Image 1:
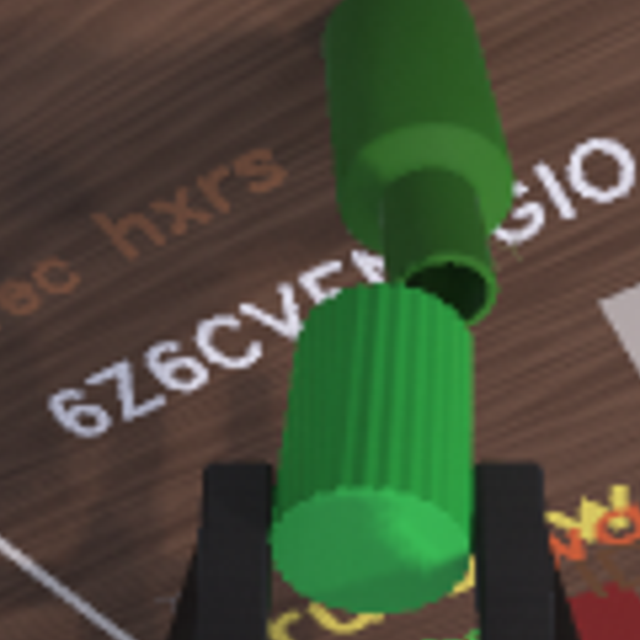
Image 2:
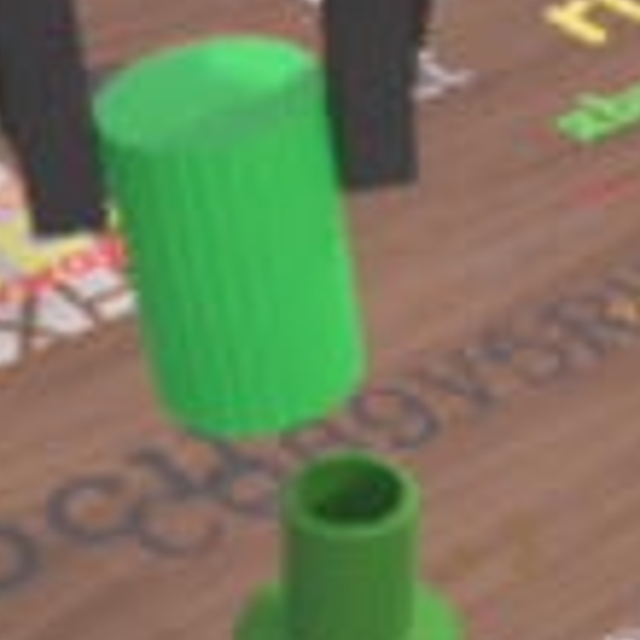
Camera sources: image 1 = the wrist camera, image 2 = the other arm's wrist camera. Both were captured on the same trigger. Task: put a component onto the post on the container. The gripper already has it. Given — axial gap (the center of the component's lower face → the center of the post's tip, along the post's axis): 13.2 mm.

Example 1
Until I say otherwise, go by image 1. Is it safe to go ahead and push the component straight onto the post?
No. Swing the component's back end 7° to the right and 3° further from the camera, pivoting on its leading end. Shift the component 0.81 cm to the right and 0.52 cm further from the camera. Then slide it straight on.
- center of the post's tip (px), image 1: [443, 296]
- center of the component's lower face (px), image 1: [384, 350]
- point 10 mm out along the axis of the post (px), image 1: [453, 352]
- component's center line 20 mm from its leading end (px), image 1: [375, 477]
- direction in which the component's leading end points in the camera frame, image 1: [0.05, -0.69, 0.72]
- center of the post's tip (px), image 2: [349, 491]
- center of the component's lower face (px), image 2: [257, 370]
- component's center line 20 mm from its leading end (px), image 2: [224, 195]
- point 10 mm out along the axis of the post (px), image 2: [350, 413]
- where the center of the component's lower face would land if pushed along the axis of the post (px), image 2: [259, 474]
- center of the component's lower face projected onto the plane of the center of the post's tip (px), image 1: [375, 275]

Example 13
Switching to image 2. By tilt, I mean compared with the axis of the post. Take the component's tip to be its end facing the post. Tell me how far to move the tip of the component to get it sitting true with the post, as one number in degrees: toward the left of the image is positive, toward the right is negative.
8°
